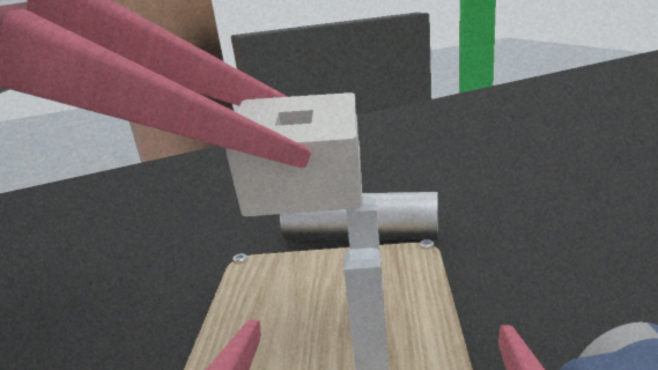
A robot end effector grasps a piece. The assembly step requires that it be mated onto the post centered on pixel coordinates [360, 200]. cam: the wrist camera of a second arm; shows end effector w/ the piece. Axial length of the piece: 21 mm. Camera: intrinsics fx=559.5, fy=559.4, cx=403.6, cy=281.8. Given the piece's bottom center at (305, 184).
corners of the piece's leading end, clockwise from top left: (256, 163), (360, 155), (362, 208), (240, 217)
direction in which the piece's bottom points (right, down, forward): [0.04, 0.79, 0.62]

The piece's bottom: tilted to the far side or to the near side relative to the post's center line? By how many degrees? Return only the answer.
7° to the far side

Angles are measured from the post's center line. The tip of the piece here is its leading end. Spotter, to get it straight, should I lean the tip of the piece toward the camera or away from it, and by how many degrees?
Toward the camera, 7°

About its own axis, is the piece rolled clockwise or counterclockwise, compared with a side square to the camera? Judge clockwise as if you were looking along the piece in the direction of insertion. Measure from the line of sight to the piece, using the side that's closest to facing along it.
clockwise

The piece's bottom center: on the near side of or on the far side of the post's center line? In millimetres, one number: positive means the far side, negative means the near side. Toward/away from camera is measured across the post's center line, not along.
-3

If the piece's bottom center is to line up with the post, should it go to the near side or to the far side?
far side
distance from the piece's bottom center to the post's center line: 17 mm
